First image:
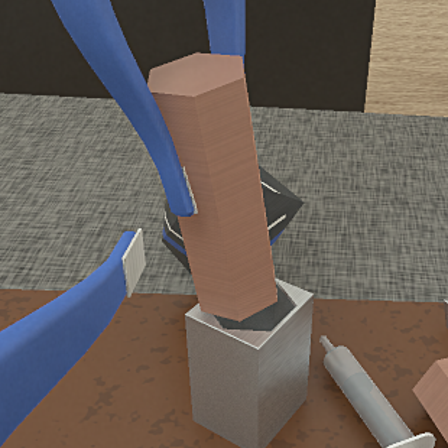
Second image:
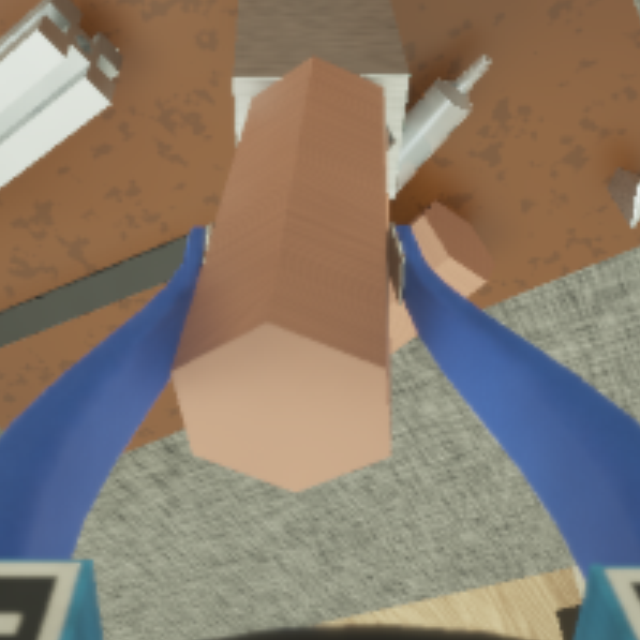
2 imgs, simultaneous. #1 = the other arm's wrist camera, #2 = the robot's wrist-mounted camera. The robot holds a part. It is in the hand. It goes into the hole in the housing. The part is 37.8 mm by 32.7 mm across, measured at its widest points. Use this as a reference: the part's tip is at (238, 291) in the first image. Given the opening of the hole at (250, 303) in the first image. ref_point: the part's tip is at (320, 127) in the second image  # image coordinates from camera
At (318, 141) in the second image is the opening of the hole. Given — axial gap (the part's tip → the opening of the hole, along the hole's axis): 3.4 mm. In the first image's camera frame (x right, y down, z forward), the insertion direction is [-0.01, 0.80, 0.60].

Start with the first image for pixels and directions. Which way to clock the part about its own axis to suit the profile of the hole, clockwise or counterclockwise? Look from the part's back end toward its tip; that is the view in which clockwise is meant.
Counterclockwise
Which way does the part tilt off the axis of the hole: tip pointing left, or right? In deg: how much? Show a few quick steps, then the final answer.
Tip at (238, 291)
50 mm back along its center line: (219, 194)
If it were straight, that would be at (237, 191)
The difference has a component of 17.8 px left
At about 2.58 px/mm, that's 17.8 / 2.58 = 6.9 mm
Its back end leans asin(6.9 / 50) = 8° that way, so its tip points right
Answer: Right, 8 deg
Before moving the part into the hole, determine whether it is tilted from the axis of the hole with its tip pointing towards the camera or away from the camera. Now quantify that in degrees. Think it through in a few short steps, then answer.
If it were straight, the part would be seen about 52° from end-on
It's seen about 50° from end-on
Its back end leans 52 - 50 = 2° towards the camera, so its tip points away from the camera
Answer: Away, 2 deg
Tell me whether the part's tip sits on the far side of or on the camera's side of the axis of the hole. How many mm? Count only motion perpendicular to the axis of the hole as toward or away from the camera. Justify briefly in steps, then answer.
The first image: tip at (238, 291), hole at (250, 303)
The second image: tip at (320, 127), hole at (318, 141)
Let g be the gap along the axis, d the offset away from the first image's camera, and s the offset to the right in the first image
s ≈ -5.1 mm
In the first image it looks 5.0 mm out along the axis: 0.77 g + 0.63 d + 0.01 s = 5.0
In the second image it looks 0.8 mm across the axis (right is positive): 0.87 d + 0.5 s = 0.8
Solving: g = 3.4 mm, d = 3.9 mm
Answer: Far side, 3.9 mm
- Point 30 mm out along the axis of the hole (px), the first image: (250, 246)
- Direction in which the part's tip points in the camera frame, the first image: [0.12, 0.77, 0.63]
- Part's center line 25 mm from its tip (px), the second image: (313, 177)
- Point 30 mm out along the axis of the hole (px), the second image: (324, 212)
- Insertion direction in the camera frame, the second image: [0.03, -0.68, 0.74]
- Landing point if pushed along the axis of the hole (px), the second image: (319, 120)
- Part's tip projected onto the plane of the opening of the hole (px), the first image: (238, 297)
